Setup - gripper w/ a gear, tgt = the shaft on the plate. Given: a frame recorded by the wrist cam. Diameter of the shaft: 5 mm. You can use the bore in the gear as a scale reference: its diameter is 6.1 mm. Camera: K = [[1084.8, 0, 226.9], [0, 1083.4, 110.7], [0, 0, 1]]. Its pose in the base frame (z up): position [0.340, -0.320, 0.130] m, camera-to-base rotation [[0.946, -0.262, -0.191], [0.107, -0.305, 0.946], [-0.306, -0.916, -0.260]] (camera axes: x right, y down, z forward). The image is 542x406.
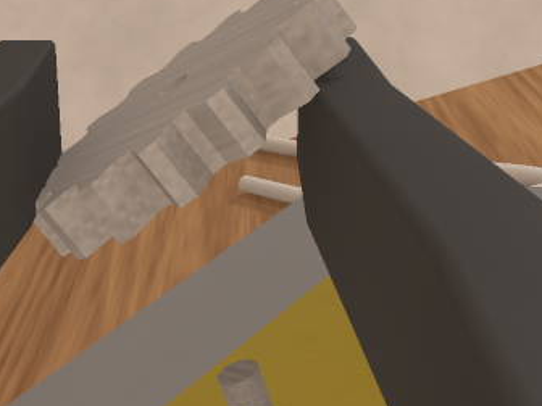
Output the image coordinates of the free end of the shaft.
[237, 371]
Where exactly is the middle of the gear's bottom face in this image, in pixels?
[205, 134]
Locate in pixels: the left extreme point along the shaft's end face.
[217, 379]
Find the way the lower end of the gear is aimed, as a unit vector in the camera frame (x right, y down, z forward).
[0.60, 0.77, 0.20]
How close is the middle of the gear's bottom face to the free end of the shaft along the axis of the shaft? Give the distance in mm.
21.7 mm
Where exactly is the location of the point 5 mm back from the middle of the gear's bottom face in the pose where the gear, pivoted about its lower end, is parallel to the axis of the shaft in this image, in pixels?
[193, 100]
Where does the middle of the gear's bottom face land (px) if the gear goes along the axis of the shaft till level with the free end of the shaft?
[254, 277]
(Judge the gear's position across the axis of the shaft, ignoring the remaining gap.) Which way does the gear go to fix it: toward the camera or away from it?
Toward the camera, 23.8 mm.
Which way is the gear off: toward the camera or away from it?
Away from the camera, 23.8 mm.
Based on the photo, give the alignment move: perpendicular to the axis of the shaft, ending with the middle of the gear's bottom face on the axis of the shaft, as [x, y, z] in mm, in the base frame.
[0.1, -24.6, 0.0]
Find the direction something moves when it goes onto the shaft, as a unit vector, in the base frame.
[0.00, 0.00, -1.00]
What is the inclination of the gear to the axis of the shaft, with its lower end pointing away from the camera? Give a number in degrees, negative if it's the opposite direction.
-4.0
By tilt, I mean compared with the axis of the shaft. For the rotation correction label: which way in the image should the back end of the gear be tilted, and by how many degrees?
Right, 19.0°
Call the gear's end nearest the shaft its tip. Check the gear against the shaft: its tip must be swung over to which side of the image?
Left
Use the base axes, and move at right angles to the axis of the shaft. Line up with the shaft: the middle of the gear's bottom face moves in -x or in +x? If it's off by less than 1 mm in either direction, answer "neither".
neither
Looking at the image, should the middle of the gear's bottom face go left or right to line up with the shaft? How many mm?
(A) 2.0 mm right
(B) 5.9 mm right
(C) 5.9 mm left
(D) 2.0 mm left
C
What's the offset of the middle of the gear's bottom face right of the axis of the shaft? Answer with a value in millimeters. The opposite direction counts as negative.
5.9
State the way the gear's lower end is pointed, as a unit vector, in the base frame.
[0.33, 0.02, -0.94]
